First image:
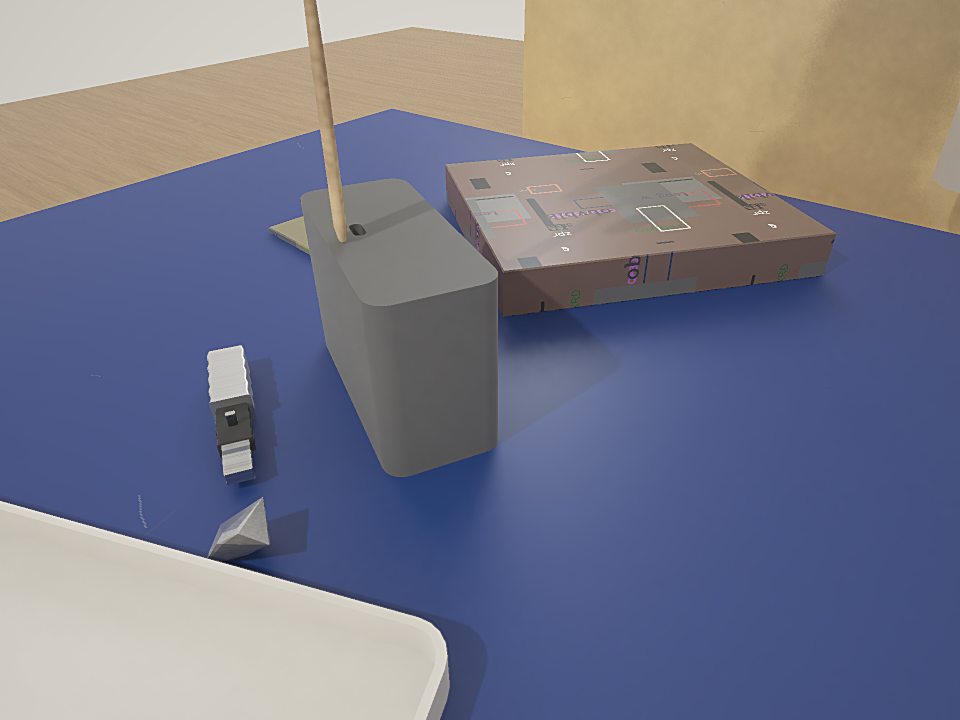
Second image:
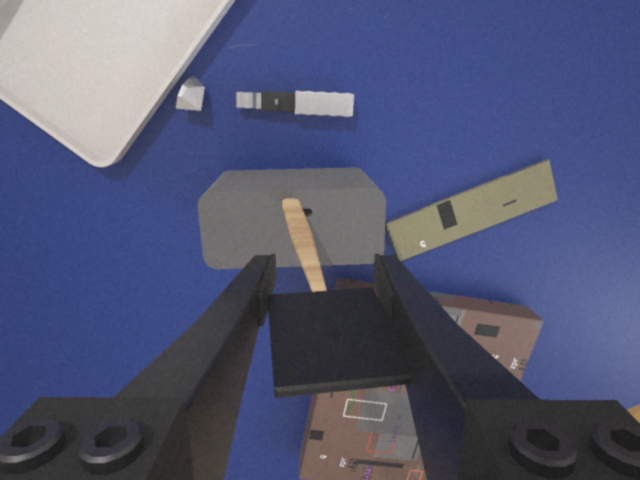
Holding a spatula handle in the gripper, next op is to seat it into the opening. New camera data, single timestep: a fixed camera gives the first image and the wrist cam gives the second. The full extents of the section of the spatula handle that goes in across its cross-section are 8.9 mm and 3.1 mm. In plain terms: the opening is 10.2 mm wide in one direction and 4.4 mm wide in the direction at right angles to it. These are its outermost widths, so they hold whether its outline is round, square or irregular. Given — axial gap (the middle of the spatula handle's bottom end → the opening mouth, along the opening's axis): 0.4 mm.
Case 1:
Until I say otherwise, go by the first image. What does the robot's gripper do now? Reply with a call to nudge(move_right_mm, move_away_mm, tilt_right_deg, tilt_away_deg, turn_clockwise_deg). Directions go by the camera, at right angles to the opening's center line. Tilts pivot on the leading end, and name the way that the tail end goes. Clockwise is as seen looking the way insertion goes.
nudge(5.4, 7.6, -1, -5, -1)
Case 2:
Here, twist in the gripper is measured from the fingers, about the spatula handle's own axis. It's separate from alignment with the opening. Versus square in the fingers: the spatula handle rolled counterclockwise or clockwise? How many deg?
0°
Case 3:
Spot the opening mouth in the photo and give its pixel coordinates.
(357, 229)
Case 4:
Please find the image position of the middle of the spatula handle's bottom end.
(342, 239)
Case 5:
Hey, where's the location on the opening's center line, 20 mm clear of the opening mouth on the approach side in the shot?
(349, 171)
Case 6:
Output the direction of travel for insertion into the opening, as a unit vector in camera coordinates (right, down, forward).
[0.01, 0.82, 0.57]
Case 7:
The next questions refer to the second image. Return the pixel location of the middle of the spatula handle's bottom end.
(289, 200)
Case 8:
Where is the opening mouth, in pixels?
(302, 212)
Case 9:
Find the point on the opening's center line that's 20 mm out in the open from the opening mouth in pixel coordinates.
(303, 223)
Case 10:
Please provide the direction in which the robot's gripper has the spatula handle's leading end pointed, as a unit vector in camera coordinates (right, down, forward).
[-0.14, -0.34, 0.93]
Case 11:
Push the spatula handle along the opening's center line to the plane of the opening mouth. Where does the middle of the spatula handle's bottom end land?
(289, 200)
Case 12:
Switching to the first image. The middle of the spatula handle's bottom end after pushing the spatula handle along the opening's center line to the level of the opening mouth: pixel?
(342, 240)
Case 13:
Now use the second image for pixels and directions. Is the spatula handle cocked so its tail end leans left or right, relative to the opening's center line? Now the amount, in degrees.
right, 5°
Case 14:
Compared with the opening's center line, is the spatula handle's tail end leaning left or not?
no
